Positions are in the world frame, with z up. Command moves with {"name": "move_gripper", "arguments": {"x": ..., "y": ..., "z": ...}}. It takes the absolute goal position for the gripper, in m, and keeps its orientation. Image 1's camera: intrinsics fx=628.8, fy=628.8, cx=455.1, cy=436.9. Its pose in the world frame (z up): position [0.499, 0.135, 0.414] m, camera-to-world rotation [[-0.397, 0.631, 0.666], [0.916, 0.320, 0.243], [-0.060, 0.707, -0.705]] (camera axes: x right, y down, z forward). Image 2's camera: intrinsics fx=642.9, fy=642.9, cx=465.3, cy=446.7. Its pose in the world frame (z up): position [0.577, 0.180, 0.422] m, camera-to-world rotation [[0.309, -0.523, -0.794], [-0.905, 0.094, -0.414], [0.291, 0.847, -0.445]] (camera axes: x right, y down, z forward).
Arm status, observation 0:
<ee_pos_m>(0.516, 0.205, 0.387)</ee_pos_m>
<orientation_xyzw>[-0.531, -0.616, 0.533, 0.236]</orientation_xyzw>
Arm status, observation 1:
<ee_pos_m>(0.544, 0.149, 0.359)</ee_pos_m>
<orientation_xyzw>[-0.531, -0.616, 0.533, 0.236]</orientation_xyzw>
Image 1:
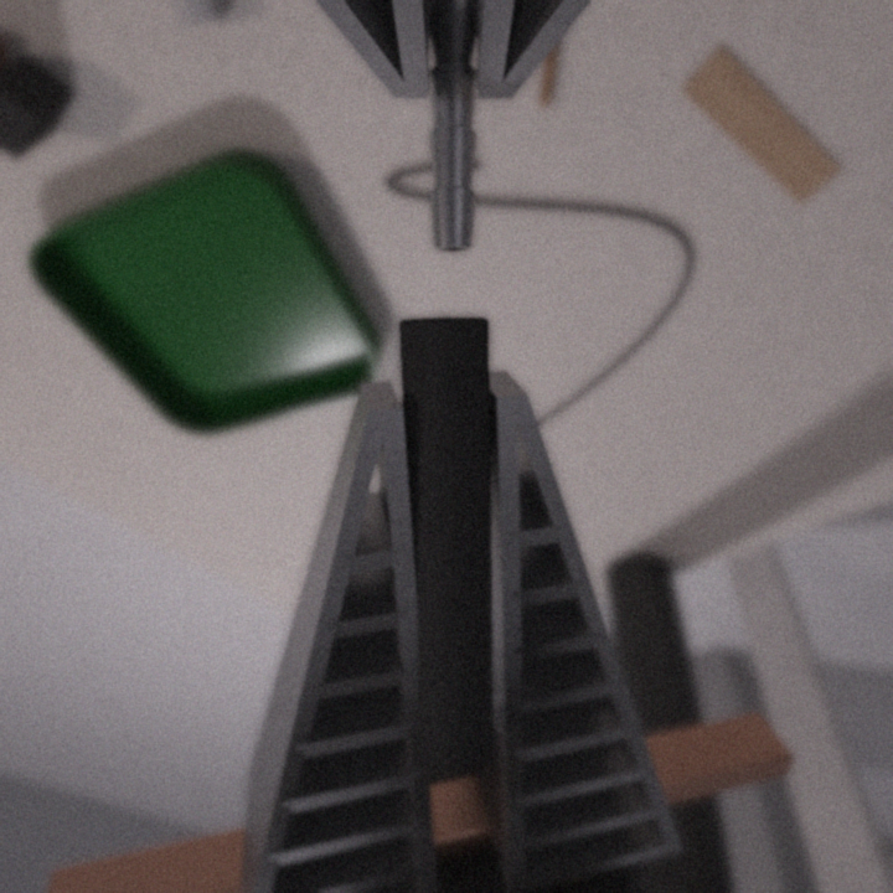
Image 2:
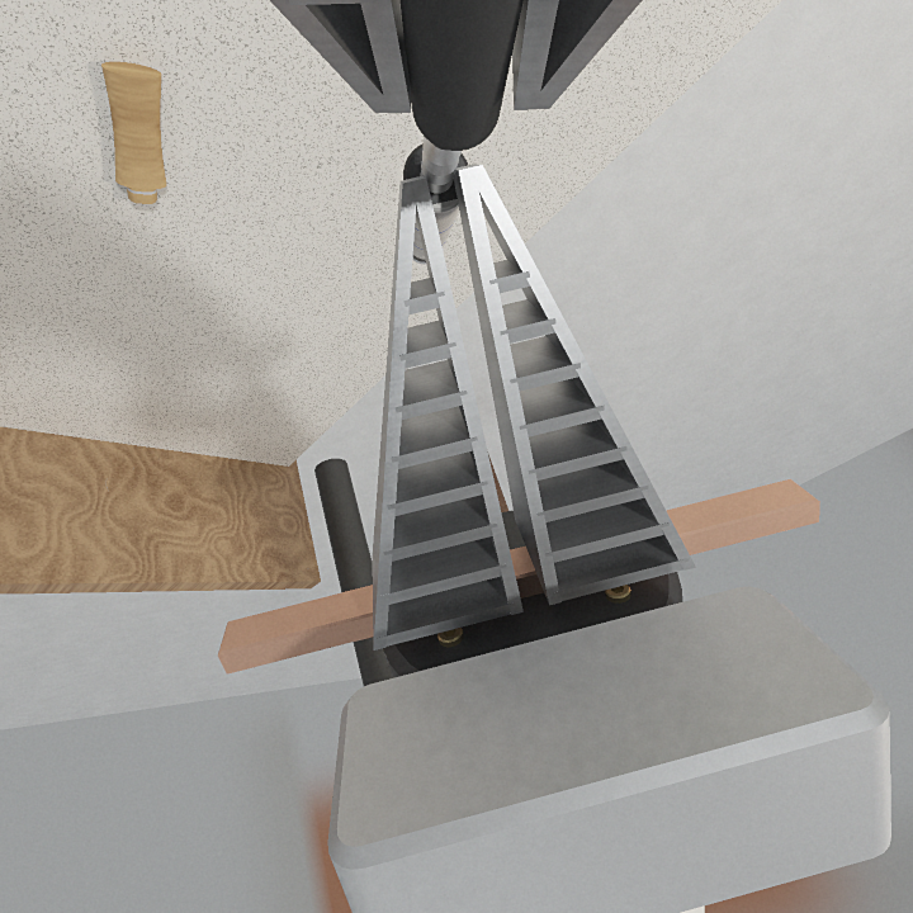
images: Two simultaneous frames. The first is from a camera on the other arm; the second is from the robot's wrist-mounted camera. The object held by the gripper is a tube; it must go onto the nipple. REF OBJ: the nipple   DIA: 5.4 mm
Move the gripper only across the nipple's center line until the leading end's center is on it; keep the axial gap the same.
{"name": "move_gripper", "arguments": {"x": 0.543, "y": 0.150, "z": 0.359}}
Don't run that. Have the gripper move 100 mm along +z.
{"name": "move_gripper", "arguments": {"x": 0.544, "y": 0.149, "z": 0.459}}
